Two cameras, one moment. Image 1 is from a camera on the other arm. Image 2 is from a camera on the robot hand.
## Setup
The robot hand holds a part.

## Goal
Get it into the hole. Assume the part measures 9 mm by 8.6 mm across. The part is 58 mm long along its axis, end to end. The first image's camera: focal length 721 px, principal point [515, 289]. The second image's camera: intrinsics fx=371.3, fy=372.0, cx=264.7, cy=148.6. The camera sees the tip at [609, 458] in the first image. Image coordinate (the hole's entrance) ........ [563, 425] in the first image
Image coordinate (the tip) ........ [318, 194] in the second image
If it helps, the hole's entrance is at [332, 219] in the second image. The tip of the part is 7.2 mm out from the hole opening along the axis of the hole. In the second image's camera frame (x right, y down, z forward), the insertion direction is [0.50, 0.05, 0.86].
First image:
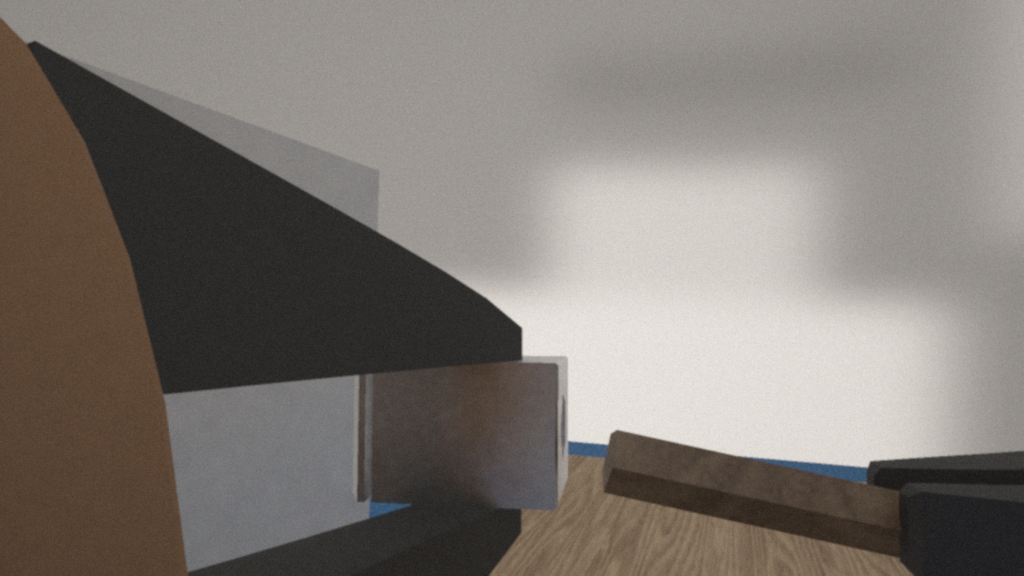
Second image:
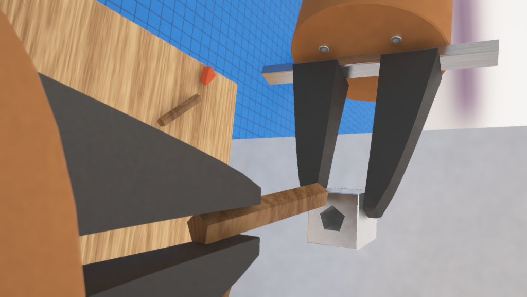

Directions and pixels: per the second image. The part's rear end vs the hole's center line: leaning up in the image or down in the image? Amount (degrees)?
3 degrees down

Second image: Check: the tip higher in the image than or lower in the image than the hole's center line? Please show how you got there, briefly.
Tip at [318, 194], hole at [332, 219]
Gap along the axis ≈ 7.2 mm
Pushed straight in, it lands at [325, 193]
Its miss has a component of 26.0 px up in the image
Scale that way ≈ 2.57 px/mm
Offset = 26.0 / 2.57 = 10.1 mm
So: higher

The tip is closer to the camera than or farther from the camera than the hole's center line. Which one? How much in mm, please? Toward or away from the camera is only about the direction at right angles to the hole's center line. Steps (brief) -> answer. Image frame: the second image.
The second image: tip at [318, 194], hole at [332, 219]
The first image: tip at [609, 458], hole at [563, 425]
Let g be the gap along the axis, d the offset away from the second image's camera, and s the offset downward in the second image
s ≈ -10.1 mm
In the second image it looks 1.8 mm out along the axis: 0.36 g + 0.93 d + 0.09 s = 1.8
In the first image it looks 6.5 mm out along the axis: 1.0 g + 0.03 d + 0.07 s = 6.5
Solving: g = 7.2 mm, d = 0.1 mm
So: 0.1 mm farther

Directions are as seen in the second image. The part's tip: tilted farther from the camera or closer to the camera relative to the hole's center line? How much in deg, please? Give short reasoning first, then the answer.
Tip at [318, 194]
50 mm back along its center line: [219, 223]
If it were straight, that would be at [248, 205]
The difference has a component of 34.6 px farther from the camera
At about 2.99 px/mm, that's 34.6 / 2.99 = 11.6 mm
Its rear end leans asin(11.6 / 50) = 13° that way, so its tip points closer to the camera
So: 13 degrees closer

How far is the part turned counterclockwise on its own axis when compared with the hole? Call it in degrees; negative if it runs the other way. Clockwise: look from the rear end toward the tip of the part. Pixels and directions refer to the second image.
+3
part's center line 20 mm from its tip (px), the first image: [748, 489]
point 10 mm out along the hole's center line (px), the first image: [628, 427]
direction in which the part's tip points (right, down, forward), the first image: [-0.98, -0.21, 0.03]
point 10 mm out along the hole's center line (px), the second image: [322, 222]
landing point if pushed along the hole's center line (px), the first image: [558, 456]

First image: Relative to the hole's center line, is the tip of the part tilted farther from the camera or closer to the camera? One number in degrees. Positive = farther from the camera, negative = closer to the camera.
-9

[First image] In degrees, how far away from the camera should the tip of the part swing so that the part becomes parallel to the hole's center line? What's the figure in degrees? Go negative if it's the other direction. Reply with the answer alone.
+9
